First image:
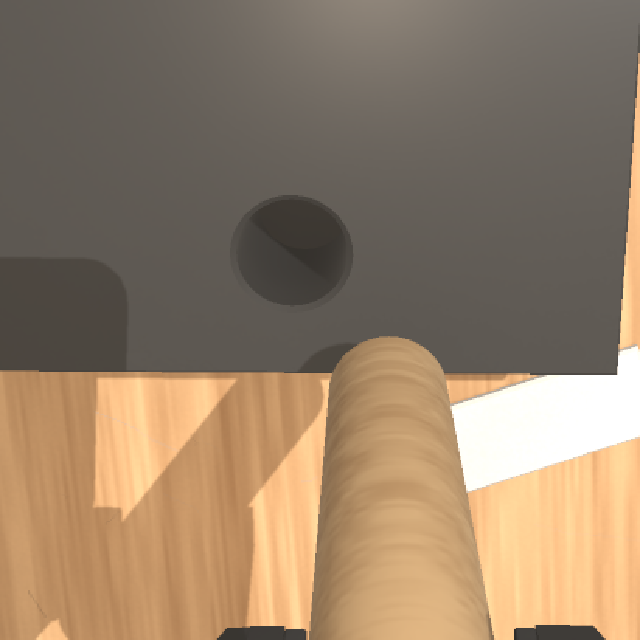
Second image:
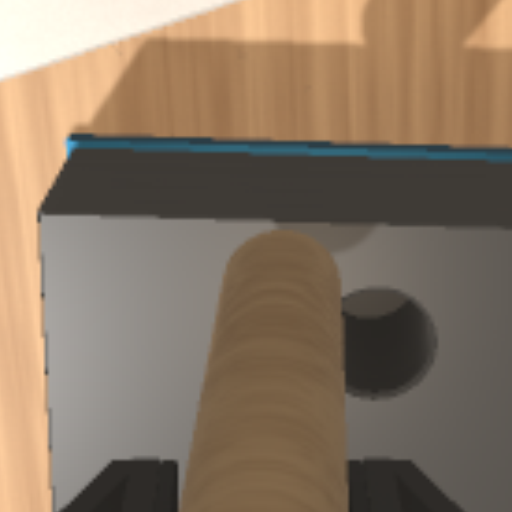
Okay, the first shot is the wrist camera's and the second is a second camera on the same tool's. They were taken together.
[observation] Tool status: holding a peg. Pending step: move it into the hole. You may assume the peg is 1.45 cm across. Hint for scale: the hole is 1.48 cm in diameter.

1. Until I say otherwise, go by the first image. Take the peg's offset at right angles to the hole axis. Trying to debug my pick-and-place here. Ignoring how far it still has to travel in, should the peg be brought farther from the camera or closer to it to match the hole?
Closer

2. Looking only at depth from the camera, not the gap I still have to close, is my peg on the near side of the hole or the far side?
It's on the far side.

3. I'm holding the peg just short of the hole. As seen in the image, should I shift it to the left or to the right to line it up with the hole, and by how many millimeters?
To the left, 14 mm
